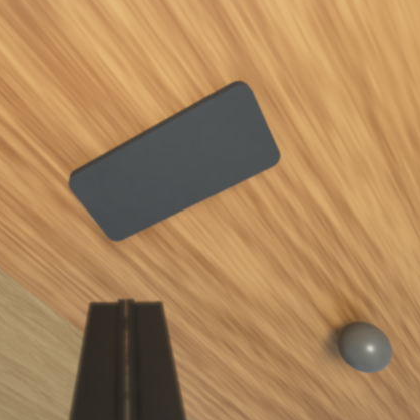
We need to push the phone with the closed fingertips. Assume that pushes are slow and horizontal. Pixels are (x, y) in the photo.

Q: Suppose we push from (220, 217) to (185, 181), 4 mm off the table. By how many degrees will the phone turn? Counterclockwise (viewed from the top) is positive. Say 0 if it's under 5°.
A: 0
